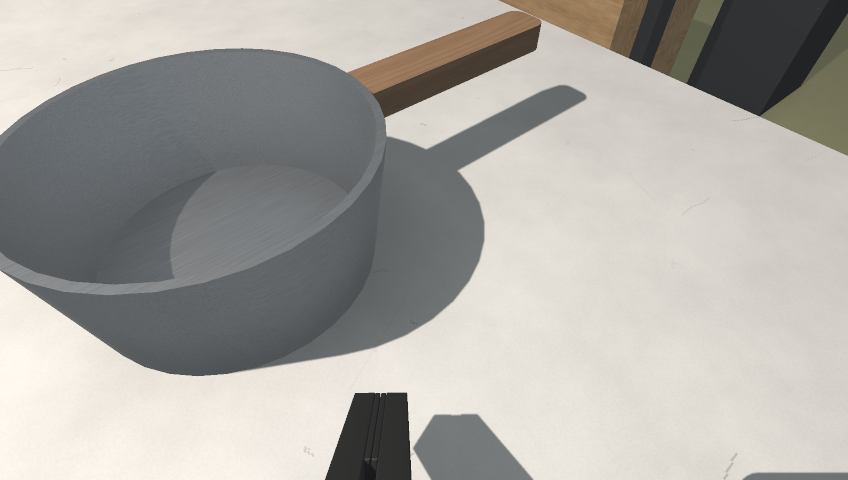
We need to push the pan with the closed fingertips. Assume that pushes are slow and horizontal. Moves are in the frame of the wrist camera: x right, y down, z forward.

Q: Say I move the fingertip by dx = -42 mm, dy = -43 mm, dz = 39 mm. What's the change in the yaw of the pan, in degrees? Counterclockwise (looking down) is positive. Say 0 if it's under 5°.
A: 0

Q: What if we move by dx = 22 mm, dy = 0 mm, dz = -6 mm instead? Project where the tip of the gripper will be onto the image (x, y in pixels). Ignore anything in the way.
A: (457, 424)

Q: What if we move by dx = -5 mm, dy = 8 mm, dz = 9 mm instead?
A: (368, 432)
